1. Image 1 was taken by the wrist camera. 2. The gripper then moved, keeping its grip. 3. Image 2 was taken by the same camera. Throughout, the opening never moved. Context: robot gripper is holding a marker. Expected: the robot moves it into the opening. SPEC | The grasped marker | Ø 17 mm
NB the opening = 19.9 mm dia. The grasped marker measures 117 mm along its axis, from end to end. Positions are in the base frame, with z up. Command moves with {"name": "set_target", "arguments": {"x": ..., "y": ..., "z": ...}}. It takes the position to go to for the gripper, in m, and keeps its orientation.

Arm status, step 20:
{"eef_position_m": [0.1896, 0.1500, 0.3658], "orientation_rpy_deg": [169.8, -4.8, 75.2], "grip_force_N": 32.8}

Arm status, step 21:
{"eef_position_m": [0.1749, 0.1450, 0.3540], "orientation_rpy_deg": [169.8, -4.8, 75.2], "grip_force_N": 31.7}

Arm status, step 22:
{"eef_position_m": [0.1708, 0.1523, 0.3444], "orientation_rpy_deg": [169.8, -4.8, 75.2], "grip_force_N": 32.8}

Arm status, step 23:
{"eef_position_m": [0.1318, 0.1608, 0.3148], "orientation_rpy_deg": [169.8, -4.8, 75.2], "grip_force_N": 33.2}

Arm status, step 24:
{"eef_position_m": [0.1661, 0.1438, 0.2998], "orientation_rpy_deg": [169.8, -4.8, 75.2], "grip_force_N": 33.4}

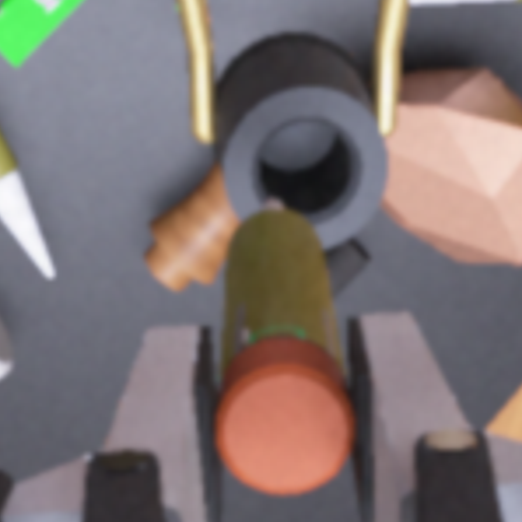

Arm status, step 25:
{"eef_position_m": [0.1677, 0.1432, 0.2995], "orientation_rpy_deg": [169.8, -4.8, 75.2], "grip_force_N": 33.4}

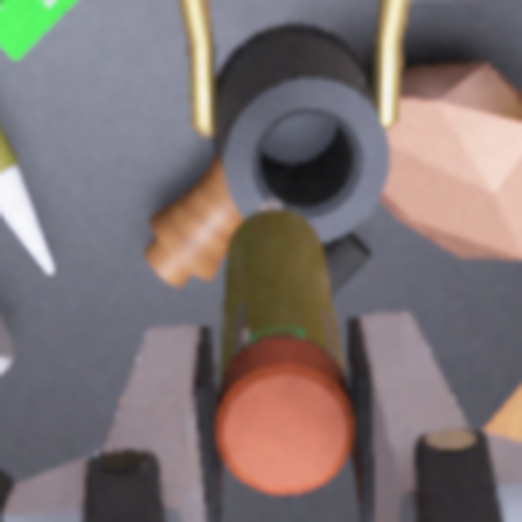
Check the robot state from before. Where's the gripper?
[0.1677, 0.1432, 0.2995]

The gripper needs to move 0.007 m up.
{"name": "set_target", "arguments": {"x": 0.1677, "y": 0.1432, "z": 0.3065}}
